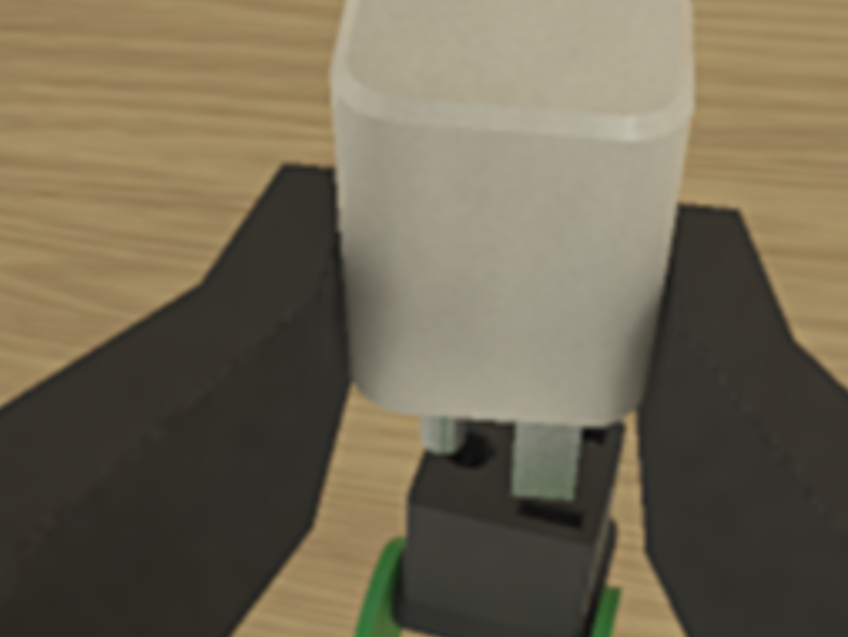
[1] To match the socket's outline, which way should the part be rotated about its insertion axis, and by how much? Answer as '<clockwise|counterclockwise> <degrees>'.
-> clockwise 11
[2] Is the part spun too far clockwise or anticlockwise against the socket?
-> anticlockwise
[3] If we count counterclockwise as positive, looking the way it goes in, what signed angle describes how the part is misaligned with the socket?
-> 11°
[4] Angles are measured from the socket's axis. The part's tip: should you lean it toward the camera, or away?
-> toward
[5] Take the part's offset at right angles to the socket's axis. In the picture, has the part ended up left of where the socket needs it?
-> Yes
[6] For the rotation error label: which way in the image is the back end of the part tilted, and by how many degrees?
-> Left, 2°
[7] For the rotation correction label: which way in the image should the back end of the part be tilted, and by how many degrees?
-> Right, 2°
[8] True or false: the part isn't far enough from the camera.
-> True
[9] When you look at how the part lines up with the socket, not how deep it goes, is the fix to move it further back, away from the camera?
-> Yes
